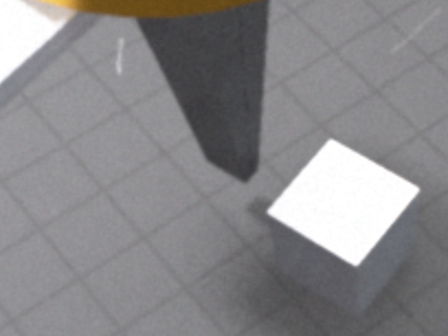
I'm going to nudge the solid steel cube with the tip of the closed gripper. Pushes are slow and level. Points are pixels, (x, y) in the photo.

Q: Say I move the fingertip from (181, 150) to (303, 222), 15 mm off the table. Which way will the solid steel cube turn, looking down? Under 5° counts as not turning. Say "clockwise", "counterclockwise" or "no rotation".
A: counterclockwise
